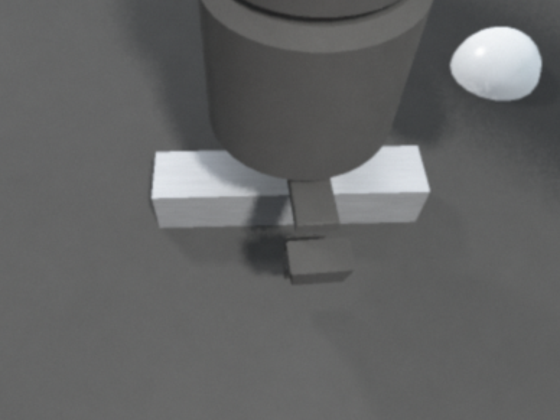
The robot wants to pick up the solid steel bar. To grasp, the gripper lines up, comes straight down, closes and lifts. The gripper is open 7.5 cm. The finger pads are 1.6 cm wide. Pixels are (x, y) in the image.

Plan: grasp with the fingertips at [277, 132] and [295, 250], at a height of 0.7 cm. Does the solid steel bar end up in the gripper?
Yes
